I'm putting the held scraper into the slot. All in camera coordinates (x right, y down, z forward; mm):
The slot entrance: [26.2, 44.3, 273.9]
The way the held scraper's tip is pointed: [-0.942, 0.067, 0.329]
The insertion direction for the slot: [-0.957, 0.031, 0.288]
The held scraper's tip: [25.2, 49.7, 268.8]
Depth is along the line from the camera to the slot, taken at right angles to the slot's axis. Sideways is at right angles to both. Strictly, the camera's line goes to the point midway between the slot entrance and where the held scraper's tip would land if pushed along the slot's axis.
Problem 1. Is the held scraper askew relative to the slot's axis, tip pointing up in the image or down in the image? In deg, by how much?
Down, 2 degrees
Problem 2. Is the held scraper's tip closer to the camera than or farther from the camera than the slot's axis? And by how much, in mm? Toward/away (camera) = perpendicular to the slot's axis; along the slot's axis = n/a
Closer, 4.2 mm
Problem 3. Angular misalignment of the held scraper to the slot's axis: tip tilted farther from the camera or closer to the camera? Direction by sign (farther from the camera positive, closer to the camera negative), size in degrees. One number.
3
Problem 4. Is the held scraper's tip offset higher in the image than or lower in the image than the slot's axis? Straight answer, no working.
Lower
